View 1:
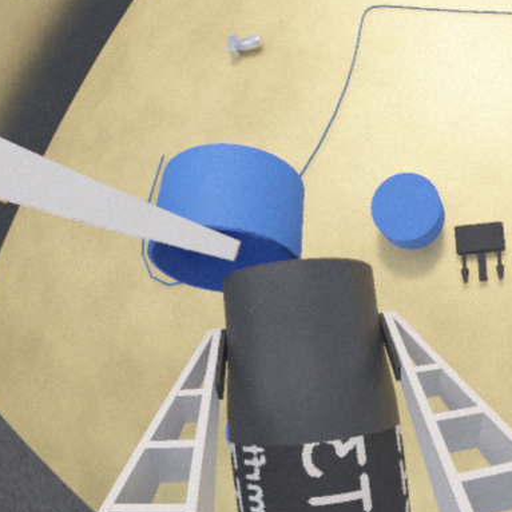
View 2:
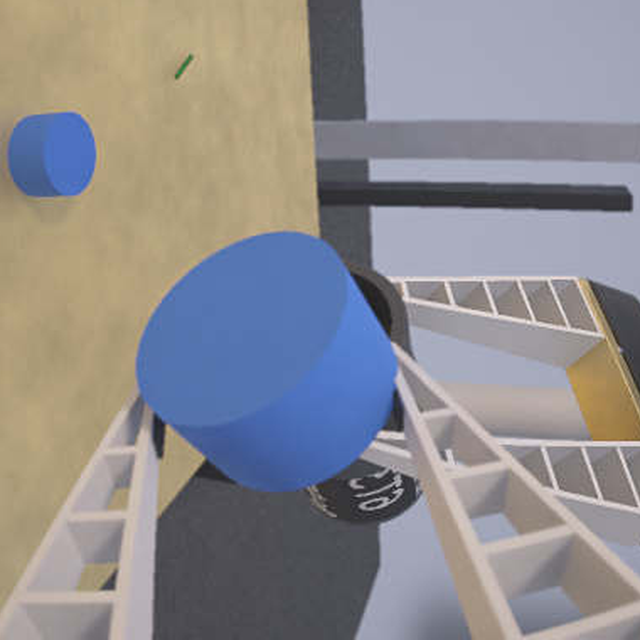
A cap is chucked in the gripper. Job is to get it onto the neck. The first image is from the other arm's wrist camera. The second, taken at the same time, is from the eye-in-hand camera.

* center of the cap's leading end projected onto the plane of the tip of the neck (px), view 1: x=224, y=285
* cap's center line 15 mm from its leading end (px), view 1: x=228, y=221
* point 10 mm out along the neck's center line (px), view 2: x=313, y=301
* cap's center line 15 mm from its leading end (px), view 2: x=265, y=357
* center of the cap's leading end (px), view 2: x=297, y=395
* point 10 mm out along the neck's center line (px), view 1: x=293, y=240

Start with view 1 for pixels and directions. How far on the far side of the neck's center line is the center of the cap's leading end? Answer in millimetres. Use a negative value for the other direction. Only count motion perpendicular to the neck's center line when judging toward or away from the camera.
+9

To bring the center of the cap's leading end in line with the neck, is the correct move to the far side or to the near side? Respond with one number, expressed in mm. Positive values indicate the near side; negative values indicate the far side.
+9

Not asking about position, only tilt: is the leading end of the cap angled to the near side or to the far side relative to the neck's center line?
near side
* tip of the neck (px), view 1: x=297, y=274
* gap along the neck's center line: 6 mm
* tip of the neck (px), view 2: x=320, y=325

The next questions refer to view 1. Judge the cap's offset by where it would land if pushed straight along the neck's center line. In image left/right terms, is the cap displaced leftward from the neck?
Yes

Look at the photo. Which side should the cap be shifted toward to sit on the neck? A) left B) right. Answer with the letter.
B

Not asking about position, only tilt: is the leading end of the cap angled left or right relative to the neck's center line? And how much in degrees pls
9 degrees left

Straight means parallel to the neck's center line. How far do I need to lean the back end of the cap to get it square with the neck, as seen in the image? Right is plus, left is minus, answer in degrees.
-9°
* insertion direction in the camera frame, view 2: [0.16, 0.66, 0.74]
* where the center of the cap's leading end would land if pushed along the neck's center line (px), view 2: x=303, y=408
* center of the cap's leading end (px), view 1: x=223, y=264
